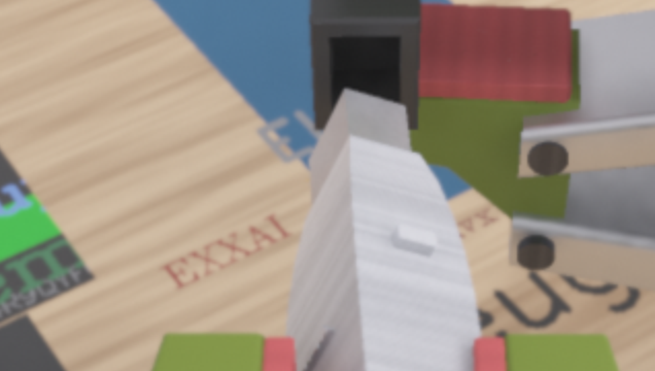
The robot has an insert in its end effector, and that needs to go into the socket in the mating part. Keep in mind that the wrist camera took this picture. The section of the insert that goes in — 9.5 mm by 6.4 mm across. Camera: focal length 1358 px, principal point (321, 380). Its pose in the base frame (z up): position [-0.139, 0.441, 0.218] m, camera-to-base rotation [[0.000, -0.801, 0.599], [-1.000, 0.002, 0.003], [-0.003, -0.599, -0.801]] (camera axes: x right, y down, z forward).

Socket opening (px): (365, 78)
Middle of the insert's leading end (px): (356, 130)
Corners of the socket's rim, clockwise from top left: (328, 36), (401, 36), (400, 118), (331, 119)
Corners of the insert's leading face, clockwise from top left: (345, 88), (402, 105), (366, 170), (311, 155)
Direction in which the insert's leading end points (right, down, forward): [-0.04, -0.78, 0.63]
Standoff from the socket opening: 0.0048 m
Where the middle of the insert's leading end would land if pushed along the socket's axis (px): (356, 99)
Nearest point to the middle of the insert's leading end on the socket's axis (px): (365, 109)
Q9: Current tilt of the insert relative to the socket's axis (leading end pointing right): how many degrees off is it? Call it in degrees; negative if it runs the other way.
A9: -4
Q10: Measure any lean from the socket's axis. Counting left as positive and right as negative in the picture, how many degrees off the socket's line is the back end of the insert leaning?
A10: -4°
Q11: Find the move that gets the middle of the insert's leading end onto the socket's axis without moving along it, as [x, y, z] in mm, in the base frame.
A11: [0.1, -0.8, 2.6]
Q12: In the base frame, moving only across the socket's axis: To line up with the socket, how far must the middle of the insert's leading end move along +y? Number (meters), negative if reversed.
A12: -0.0008
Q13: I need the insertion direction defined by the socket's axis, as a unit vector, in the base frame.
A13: [1.00, -0.03, -0.05]
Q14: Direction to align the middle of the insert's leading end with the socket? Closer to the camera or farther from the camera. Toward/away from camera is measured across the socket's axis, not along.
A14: Closer
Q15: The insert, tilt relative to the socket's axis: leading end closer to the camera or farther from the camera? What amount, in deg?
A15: Closer, 1°
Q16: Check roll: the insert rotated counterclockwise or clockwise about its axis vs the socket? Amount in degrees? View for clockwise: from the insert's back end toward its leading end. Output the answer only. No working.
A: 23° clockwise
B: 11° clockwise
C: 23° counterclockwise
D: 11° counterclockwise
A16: A
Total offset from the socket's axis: 0.0028 m
